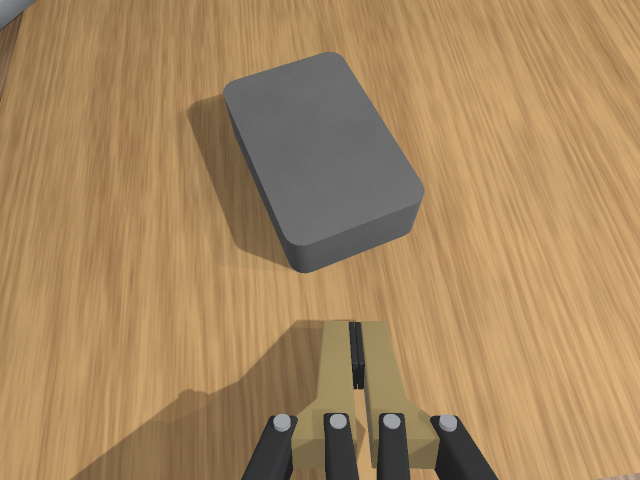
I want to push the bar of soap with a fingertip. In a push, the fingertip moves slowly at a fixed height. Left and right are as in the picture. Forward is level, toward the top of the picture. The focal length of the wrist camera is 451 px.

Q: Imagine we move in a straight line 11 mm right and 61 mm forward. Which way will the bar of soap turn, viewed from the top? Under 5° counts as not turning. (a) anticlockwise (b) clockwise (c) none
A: a
